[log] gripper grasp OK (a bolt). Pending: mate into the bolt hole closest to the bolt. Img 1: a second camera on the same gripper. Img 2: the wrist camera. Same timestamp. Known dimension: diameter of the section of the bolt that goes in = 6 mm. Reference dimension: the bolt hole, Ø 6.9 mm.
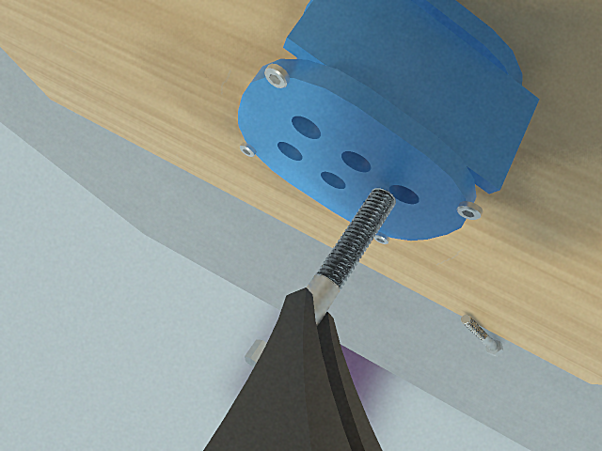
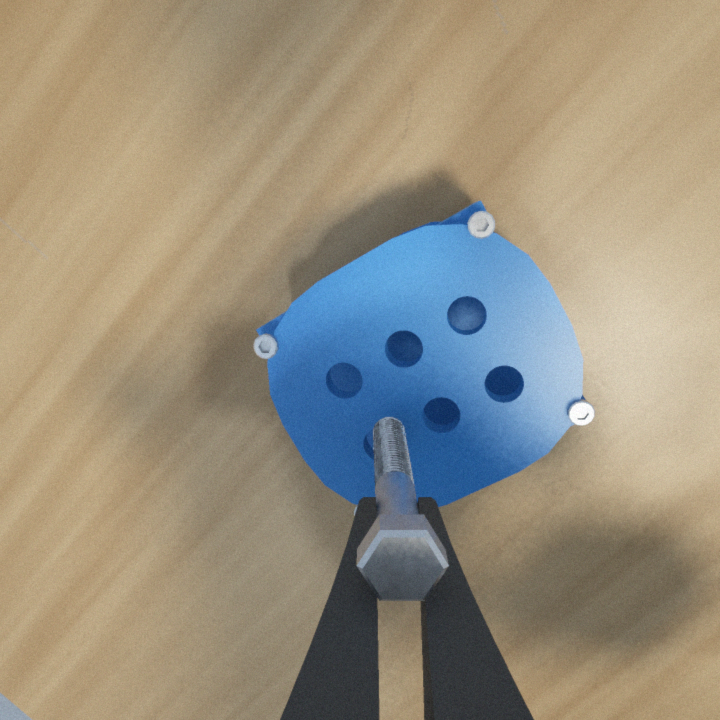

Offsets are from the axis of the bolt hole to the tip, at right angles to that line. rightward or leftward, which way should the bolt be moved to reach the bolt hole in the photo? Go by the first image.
rightward
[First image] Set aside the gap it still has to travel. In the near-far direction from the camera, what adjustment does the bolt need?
Move it nearer the camera.
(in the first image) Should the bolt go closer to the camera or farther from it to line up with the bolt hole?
Closer
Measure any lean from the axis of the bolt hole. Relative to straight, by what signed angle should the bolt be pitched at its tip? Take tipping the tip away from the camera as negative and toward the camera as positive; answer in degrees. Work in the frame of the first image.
+7°
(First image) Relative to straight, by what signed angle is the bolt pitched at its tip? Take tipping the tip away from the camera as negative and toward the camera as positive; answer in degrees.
-7°
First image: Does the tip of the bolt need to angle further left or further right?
Further left
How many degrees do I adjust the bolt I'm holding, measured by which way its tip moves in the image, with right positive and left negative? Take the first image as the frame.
-4°
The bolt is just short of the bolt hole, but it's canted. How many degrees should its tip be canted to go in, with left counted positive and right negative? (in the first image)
+4°
